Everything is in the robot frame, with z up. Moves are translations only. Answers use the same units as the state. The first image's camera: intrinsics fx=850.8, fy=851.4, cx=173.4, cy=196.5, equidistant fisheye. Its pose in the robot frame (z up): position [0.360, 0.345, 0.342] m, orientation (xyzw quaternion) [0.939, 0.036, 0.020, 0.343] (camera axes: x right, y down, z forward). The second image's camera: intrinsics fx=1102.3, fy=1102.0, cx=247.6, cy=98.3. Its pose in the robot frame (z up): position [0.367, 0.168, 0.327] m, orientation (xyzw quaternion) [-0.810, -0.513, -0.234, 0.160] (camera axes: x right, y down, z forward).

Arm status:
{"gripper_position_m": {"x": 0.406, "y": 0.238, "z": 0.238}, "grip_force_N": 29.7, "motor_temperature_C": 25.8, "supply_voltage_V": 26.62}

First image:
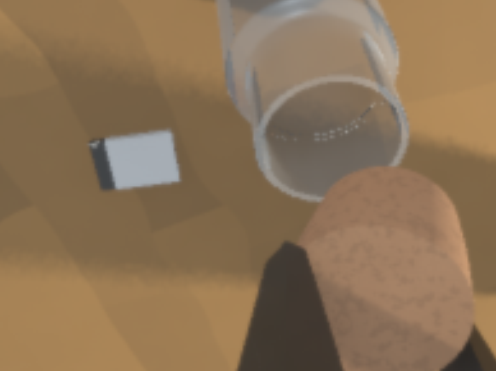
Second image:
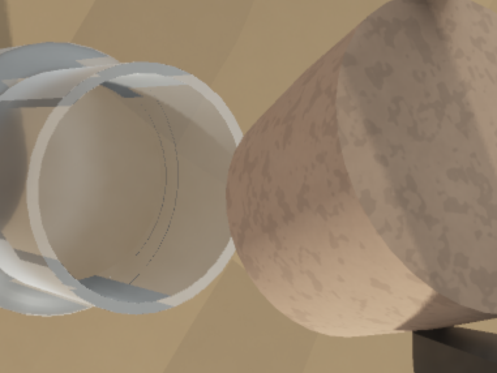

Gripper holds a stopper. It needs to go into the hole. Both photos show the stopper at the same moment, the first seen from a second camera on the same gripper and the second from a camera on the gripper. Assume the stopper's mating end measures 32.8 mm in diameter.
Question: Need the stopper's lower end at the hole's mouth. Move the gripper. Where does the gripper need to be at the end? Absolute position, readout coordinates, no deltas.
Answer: {"x": 0.402, "y": 0.233, "z": 0.202}
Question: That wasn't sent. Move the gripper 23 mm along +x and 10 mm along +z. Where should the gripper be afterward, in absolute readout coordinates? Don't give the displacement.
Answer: {"x": 0.429, "y": 0.238, "z": 0.248}
